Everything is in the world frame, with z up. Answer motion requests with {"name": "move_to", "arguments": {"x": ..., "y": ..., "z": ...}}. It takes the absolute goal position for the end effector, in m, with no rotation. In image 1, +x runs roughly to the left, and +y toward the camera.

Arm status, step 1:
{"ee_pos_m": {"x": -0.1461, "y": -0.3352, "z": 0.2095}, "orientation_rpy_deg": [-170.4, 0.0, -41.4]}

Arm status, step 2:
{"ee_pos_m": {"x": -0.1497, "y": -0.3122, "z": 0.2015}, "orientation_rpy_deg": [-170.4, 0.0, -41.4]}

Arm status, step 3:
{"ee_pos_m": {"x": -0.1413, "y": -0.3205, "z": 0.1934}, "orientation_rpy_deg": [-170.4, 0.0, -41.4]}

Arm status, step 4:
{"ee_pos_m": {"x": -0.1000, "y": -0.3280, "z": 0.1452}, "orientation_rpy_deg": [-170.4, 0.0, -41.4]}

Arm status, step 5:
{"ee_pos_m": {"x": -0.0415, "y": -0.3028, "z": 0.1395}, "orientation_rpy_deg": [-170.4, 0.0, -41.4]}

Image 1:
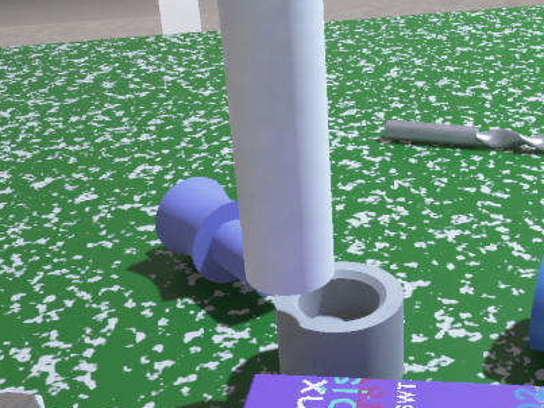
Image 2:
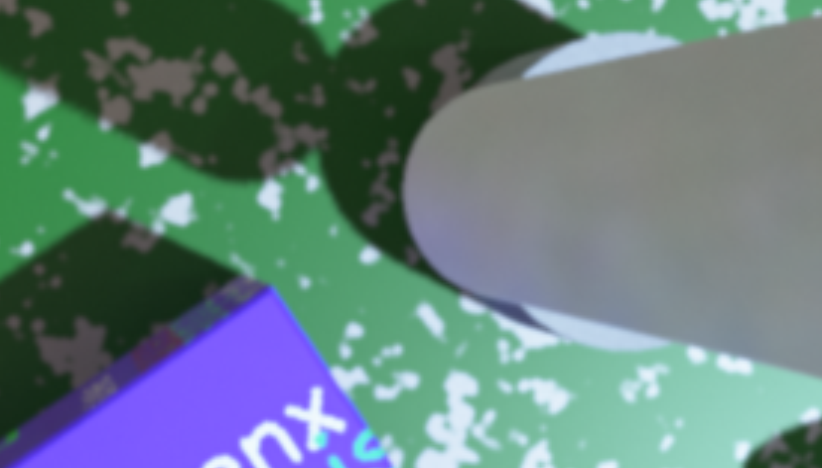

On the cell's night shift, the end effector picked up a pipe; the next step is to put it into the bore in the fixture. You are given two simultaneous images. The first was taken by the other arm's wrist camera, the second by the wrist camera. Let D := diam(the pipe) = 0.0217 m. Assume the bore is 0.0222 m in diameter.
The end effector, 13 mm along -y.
{"name": "move_to", "arguments": {"x": -0.0415, "y": -0.3158, "z": 0.1395}}
